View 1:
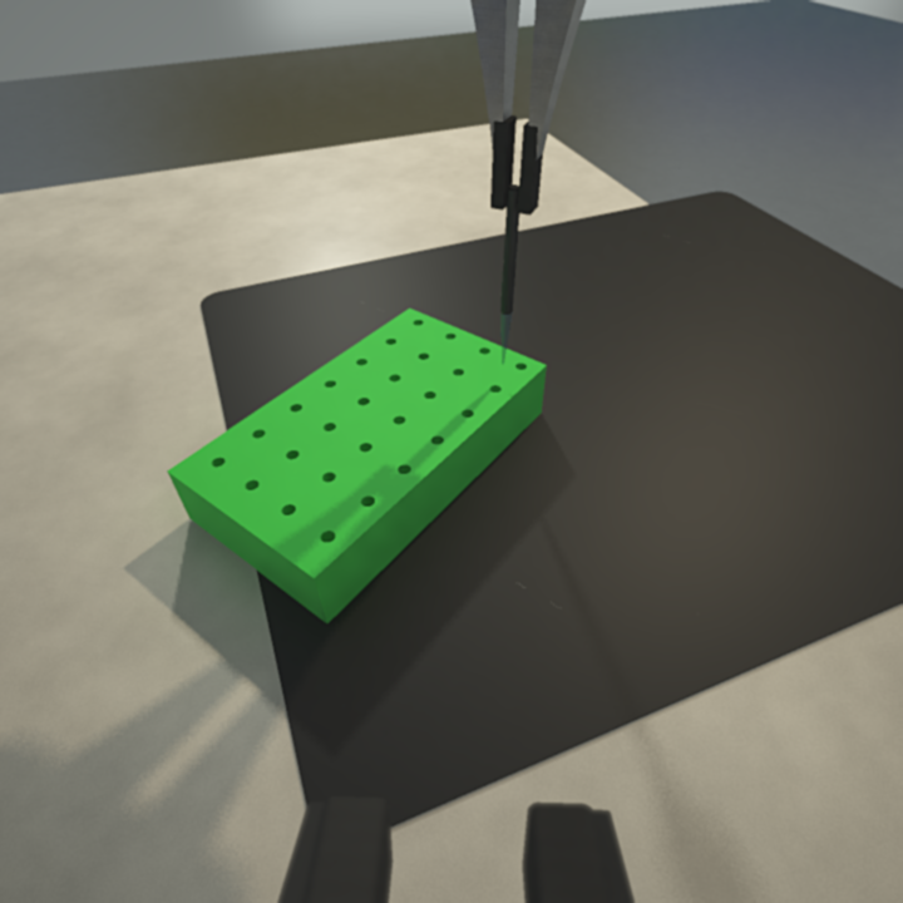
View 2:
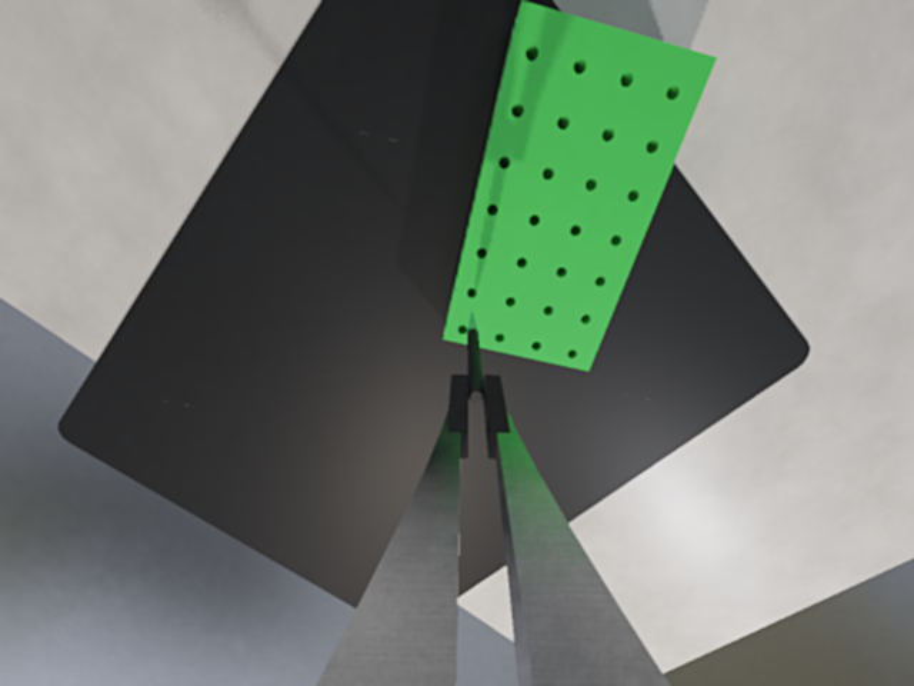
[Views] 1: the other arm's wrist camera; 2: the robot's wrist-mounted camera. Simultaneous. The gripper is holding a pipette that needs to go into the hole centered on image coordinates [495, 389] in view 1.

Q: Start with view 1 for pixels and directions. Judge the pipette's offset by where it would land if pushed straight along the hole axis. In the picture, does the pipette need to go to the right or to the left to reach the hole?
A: It needs to go to the left.
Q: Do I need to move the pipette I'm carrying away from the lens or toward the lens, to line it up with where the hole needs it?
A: I need to move it toward the lens.
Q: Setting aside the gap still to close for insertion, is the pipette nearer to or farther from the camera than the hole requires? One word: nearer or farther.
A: farther
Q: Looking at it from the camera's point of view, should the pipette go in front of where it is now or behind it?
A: front
